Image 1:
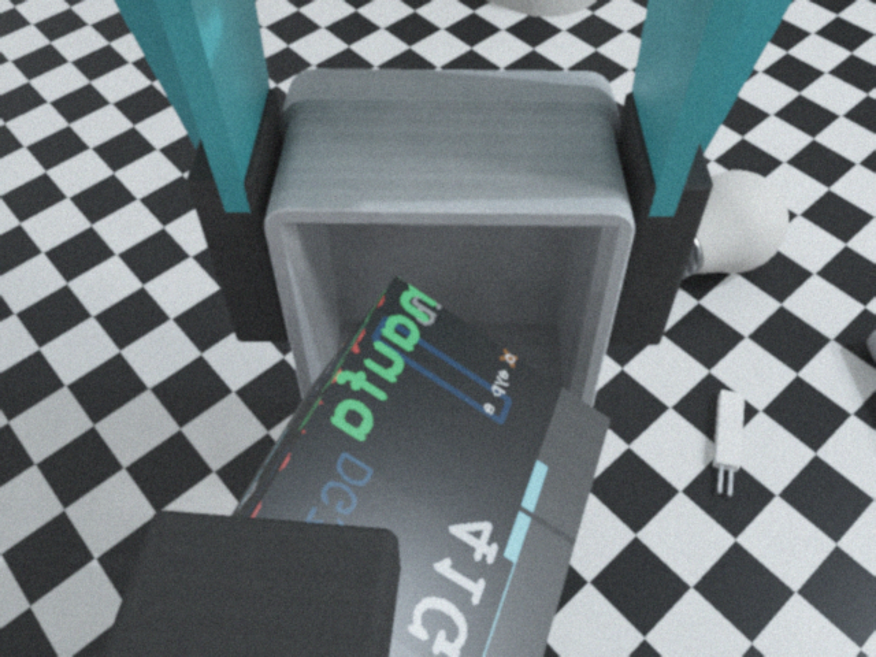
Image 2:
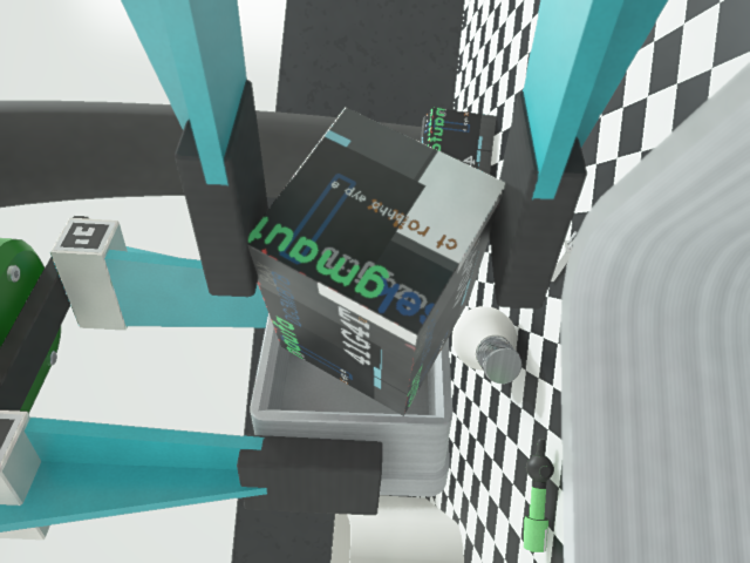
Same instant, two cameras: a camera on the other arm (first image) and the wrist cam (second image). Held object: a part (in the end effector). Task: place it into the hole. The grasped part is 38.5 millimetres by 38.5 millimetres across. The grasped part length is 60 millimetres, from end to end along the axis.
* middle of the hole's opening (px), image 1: (448, 335)
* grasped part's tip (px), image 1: (447, 400)
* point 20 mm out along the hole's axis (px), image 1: (447, 436)
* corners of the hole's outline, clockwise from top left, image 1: (294, 232), (604, 235), (567, 415), (328, 413)
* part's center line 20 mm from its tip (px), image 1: (400, 502)
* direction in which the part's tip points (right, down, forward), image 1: [0.35, -0.69, 0.63]
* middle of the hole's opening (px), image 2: (356, 342)
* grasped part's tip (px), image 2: (377, 323)
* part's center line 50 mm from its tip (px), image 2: (377, 237)
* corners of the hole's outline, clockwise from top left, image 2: (288, 284), (431, 289), (436, 411), (266, 405)
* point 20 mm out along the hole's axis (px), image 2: (356, 294)
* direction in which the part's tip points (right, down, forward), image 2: [-0.01, 0.43, 0.90]
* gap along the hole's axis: 9 mm
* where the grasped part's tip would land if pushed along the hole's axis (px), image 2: (376, 343)
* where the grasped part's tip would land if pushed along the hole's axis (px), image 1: (447, 358)

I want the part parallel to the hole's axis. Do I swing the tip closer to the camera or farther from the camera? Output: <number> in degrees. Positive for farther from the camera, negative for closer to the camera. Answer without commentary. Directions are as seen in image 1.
0

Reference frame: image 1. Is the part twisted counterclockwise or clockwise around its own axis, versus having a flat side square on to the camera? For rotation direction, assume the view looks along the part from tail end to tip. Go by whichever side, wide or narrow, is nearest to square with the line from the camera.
clockwise

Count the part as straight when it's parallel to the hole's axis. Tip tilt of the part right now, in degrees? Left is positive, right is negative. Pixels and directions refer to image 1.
-20°

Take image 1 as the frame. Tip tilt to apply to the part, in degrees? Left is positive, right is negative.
+20°

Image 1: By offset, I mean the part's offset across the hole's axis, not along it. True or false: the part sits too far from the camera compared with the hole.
True

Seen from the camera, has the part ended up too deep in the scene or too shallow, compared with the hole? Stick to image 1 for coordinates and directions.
Too deep

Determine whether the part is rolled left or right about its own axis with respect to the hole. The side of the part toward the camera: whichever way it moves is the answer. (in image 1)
right

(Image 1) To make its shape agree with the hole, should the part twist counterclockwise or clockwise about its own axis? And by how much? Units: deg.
counterclockwise, 28°

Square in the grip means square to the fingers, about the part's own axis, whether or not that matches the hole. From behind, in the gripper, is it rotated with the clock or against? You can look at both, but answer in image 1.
with

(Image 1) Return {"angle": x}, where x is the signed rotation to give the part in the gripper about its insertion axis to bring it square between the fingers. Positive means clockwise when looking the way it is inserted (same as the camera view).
{"angle": -28}

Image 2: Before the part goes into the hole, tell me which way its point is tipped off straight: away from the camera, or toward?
Away
